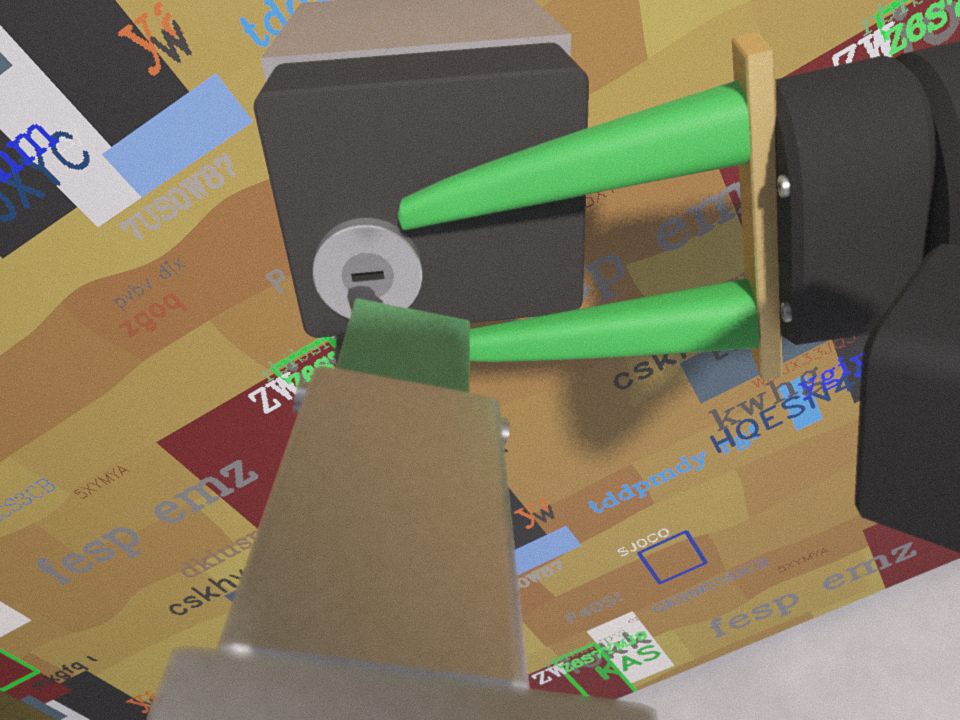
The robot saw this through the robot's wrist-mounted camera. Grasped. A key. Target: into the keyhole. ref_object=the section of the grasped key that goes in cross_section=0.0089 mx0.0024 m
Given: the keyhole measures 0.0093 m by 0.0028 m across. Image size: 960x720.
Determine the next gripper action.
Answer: Swing the key's back end 9 deg left and 7 deg away from the camera, pivoting on its tip. Turn it 16 deg counterclockwise, as seen from its back end. Move the key 1 mm right and 5 mm away from the camera. Then guide it straight in.

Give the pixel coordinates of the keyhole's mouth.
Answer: (367, 276)

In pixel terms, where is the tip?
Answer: (363, 290)

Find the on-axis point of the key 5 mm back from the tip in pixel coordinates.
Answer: (365, 297)

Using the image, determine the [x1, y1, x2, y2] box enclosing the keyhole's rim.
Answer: [350, 270, 384, 282]

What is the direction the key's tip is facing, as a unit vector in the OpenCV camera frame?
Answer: [-0.27, -0.46, 0.84]

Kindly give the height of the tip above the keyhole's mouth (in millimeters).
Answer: 17

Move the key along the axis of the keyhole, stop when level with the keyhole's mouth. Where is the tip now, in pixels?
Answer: (365, 261)

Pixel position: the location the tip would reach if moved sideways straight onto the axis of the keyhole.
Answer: (365, 305)

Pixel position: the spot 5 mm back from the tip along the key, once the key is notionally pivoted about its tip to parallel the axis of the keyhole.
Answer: (362, 299)
